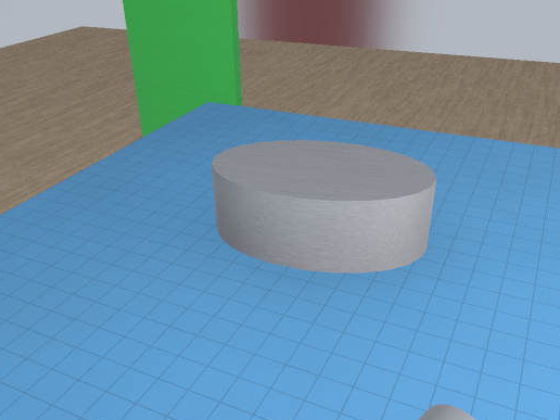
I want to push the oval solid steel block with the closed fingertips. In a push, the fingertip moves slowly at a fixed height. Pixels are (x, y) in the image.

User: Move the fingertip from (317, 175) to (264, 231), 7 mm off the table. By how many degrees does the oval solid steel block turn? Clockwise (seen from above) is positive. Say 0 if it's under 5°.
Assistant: -46
